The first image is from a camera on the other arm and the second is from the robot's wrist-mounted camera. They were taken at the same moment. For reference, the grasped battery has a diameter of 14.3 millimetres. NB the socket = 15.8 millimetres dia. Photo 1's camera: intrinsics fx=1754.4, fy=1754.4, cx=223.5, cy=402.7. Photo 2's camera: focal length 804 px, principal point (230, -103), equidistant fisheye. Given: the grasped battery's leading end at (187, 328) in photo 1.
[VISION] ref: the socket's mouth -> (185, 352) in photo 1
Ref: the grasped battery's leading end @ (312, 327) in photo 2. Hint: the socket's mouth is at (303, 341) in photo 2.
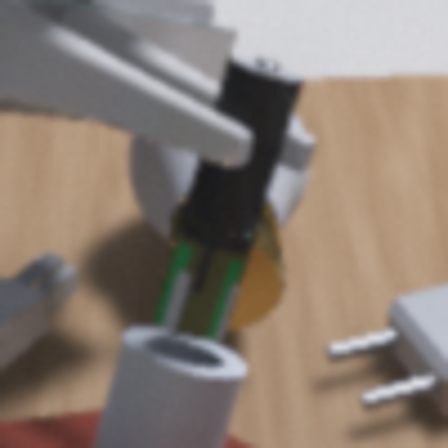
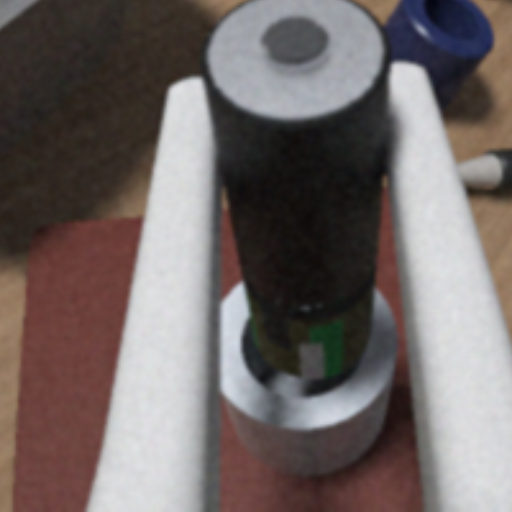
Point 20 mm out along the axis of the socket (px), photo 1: (214, 251)
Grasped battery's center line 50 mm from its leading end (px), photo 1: (266, 67)
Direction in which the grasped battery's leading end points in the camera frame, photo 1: [-0.29, 0.91, 0.31]
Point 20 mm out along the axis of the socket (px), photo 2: (297, 273)
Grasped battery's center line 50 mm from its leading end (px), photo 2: (295, 49)
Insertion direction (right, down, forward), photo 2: [0.10, 0.80, 0.59]
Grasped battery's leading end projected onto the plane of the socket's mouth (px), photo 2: (313, 341)
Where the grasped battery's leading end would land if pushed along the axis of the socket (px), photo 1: (180, 352)
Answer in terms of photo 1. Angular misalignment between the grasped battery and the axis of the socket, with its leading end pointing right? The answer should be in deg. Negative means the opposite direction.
-1
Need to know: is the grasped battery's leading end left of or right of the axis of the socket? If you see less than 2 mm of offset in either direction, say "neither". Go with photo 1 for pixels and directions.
neither
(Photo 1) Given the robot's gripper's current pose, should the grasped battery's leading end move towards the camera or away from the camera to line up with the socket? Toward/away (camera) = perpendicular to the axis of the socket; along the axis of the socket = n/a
Away
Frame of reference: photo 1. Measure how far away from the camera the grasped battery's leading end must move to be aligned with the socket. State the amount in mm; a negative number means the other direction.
1
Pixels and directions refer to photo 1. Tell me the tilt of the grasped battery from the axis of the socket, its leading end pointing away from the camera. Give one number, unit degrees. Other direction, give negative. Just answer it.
1
